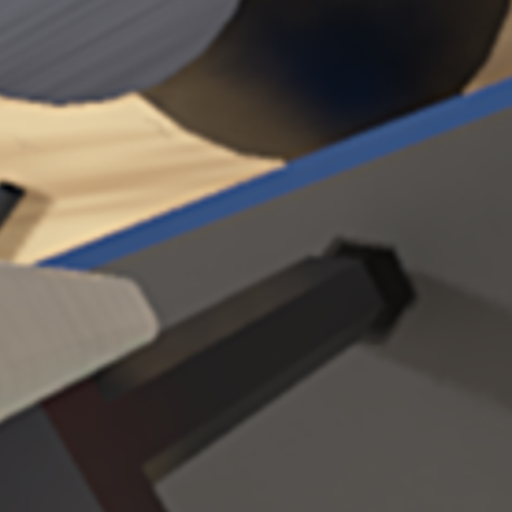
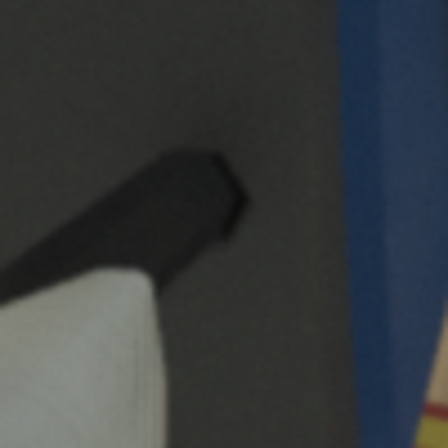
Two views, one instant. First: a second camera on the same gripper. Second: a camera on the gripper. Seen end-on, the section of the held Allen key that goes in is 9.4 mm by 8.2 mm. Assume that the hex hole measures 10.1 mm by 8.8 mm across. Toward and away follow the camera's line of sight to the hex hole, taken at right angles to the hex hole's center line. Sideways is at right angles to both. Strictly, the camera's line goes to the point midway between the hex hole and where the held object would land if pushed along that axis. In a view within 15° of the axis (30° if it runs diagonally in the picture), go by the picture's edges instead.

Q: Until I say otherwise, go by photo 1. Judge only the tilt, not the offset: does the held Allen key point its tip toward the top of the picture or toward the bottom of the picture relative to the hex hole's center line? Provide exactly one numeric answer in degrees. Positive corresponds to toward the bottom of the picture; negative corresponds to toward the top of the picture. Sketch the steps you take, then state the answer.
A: Tip at [336, 297]
30 mm back along its center line: [140, 415]
If it were straight, that would be at [135, 381]
The difference has a component of 33.6 px toward the bottom of the picture
At about 14.06 px/mm, that's 33.6 / 14.06 = 2.4 mm
Its rear end leans asin(2.4 / 30) = 5° that way, so its tip points toward the top of the picture
So: -5
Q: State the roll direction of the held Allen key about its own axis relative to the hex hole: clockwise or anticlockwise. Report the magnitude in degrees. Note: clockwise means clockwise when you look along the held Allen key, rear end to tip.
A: 2 degrees anticlockwise
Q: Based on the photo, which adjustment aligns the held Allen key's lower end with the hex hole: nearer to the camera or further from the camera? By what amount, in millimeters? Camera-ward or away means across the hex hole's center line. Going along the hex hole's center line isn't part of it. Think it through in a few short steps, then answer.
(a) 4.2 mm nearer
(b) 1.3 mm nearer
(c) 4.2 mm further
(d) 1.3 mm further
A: Photo 1: tip at [336, 297], hex hole at [360, 290]
Photo 2: tip at [192, 194], hex hole at [196, 200]
Let g be the gap along the axis, d the offset away from photo 1's camera, and s the offset downward in photo 1
s ≈ -0.3 mm
In photo 1 it looks 2.1 mm out along the axis: 0.45 g + 0.89 d = 2.1
In photo 2 it looks -0.2 mm out along the axis: 0.43 g - 0.65 d + 0.63 s = -0.2
Solving: g = 2.0 mm, d = 1.3 mm
So: b
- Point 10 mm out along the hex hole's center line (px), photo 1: [308, 312]
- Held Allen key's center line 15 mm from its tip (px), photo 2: [130, 245]
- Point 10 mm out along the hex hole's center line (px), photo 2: [166, 236]
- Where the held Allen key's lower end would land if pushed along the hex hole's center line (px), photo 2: [198, 187]
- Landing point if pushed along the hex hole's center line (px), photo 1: [346, 293]
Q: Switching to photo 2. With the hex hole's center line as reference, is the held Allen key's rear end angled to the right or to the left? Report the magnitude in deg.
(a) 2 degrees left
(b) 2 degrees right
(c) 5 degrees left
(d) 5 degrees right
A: c
